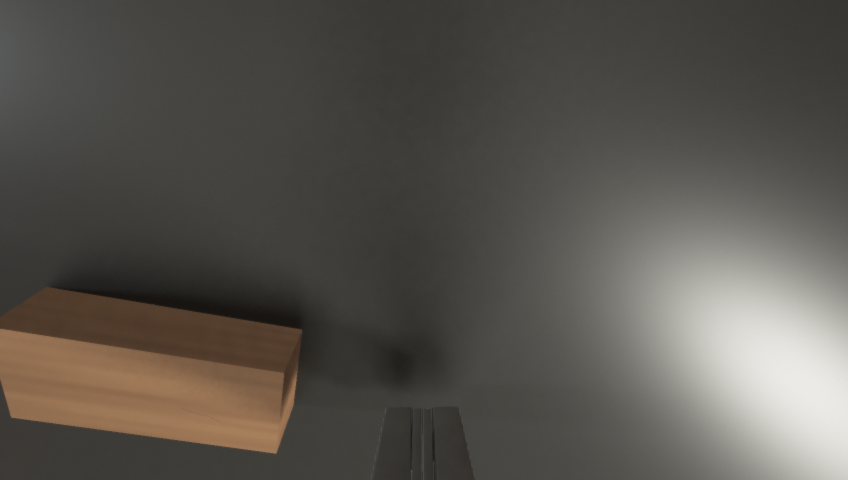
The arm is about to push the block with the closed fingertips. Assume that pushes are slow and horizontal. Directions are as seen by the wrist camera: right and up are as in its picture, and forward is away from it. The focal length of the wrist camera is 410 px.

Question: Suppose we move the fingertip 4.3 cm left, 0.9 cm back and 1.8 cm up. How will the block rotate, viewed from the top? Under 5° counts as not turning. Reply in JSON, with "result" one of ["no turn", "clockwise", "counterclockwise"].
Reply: {"result": "counterclockwise"}
